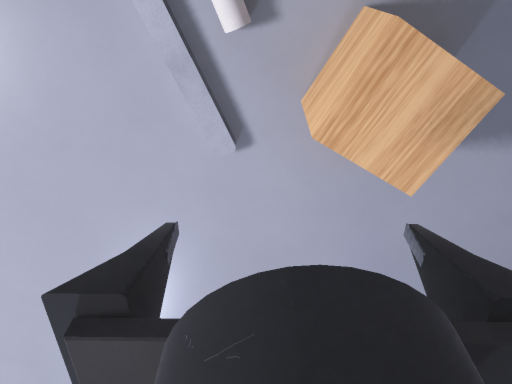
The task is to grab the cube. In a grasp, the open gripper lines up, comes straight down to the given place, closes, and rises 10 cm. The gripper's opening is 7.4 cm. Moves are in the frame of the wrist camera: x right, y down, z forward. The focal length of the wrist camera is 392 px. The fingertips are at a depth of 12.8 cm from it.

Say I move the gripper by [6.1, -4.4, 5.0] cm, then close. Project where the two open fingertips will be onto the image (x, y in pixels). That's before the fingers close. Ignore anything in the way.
[335, 121] and [498, 122]

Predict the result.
The fingers miss it, and close on air.

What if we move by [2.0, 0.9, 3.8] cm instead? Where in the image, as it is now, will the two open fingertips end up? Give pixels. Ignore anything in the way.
[244, 239] and [418, 240]

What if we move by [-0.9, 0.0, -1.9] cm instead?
[134, 233] and [398, 235]
